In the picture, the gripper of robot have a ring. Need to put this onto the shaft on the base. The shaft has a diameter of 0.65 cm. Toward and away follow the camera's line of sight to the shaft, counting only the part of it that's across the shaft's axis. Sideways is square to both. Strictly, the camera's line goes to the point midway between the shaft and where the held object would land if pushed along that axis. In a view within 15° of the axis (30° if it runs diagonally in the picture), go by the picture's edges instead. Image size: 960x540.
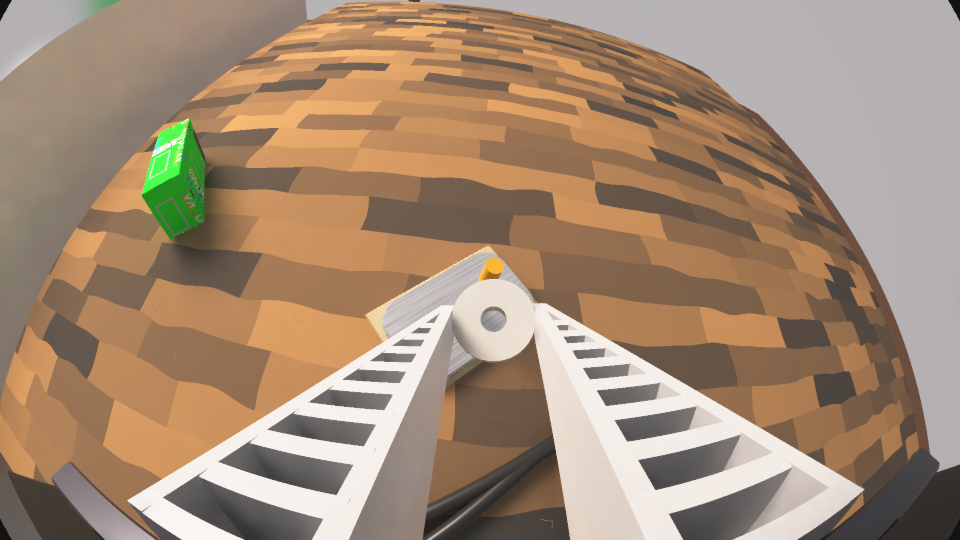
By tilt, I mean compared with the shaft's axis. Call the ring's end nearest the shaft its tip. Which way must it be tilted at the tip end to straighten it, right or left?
left
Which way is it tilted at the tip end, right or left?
right
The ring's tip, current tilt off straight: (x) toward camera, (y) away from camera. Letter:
y
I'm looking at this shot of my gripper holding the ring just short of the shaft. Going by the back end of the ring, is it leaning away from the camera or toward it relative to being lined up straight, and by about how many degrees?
Toward the camera, 16°
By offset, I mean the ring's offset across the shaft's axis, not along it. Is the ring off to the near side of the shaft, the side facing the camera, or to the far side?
near
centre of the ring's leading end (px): [493, 322]
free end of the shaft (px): [494, 265]
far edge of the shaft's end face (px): [498, 259]
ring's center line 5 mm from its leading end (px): [493, 319]
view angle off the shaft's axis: 34°
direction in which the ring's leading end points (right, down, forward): [0.04, 0.34, 0.94]
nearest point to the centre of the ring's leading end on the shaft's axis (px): [499, 256]
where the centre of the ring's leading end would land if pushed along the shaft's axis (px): [488, 329]
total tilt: 18°
